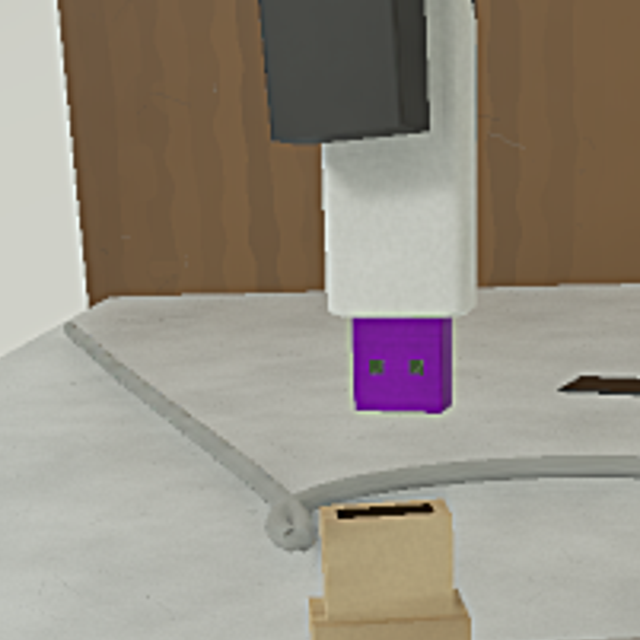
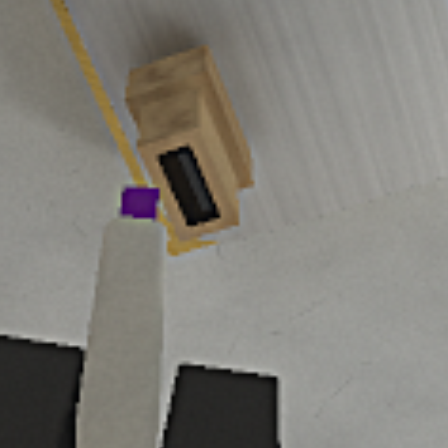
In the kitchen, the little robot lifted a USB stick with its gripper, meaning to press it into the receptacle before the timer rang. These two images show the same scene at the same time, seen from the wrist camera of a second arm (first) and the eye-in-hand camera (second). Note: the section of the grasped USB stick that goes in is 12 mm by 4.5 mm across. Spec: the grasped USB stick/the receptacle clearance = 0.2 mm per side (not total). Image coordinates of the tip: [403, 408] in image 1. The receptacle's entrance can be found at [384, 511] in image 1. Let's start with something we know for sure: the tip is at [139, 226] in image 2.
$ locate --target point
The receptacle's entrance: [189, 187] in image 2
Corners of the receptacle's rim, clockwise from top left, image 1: [335, 509], [430, 503], [435, 513], [338, 519]
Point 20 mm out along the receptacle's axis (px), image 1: [380, 352]
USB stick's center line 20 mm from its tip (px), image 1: [400, 245]
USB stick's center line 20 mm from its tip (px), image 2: [129, 323]
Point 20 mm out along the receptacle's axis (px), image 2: [187, 270]
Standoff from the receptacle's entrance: 11.8 mm
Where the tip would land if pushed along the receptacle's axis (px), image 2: [143, 180]
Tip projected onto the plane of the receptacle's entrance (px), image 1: [405, 499]
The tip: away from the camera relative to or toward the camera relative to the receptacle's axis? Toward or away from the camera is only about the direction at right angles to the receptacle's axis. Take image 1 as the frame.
Away
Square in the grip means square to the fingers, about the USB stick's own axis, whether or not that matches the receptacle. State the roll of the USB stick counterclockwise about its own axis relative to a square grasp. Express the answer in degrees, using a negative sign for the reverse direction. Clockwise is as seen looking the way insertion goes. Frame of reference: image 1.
0
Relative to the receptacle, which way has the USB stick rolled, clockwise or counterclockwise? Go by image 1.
Clockwise
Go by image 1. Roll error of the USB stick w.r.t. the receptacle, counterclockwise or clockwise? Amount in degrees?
Clockwise, 25 degrees
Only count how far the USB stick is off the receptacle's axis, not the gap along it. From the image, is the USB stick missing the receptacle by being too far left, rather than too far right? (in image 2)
Yes
